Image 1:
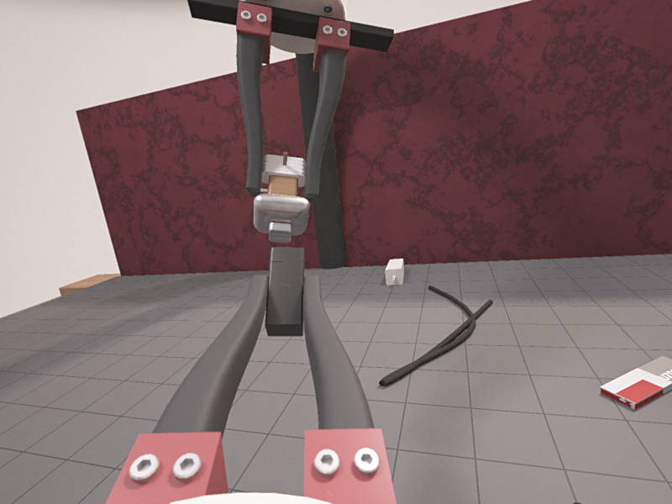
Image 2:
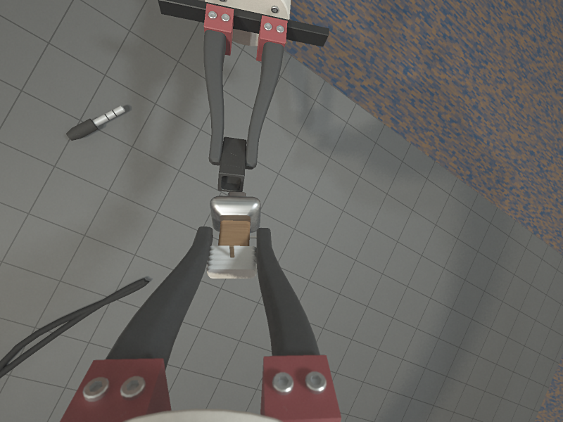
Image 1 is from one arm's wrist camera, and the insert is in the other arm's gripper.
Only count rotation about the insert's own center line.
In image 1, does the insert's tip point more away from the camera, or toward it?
Toward
